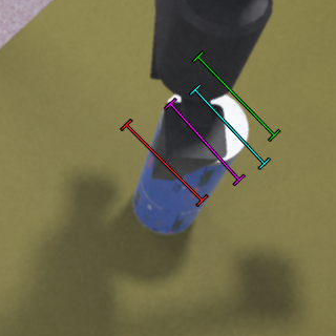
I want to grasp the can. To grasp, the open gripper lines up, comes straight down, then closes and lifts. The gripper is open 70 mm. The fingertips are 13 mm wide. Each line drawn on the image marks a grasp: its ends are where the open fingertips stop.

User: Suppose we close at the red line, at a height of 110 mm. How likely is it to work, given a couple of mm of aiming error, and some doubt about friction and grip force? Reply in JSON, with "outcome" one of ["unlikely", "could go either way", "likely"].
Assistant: {"outcome": "unlikely"}
